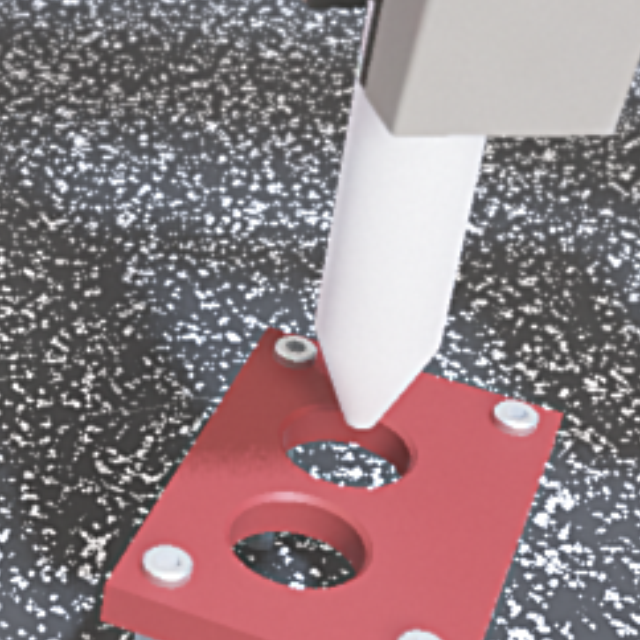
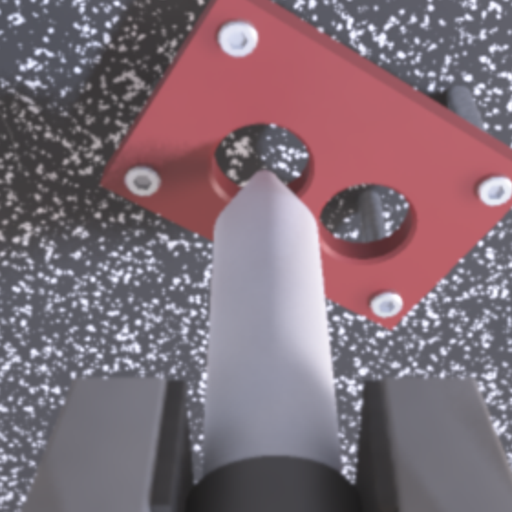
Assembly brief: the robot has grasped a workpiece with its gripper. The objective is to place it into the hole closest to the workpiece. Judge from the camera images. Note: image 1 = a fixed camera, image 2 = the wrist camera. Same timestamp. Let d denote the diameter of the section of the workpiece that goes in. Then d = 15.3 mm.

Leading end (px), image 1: [360, 419]
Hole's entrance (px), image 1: [347, 444]
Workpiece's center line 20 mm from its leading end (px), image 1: [385, 289]
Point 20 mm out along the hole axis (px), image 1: [376, 314]
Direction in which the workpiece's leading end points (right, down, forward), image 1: [-0.03, 0.79, 0.61]
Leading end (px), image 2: [264, 180]
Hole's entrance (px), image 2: [261, 168]
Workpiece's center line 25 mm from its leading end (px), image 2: [267, 285]
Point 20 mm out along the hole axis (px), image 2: [259, 242]
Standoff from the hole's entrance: 4.4 mm
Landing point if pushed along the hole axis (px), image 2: [264, 165]
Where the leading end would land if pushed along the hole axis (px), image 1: [353, 446]
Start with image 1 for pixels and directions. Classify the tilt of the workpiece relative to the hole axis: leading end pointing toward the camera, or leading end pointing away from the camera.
Away
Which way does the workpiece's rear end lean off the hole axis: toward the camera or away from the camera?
Toward
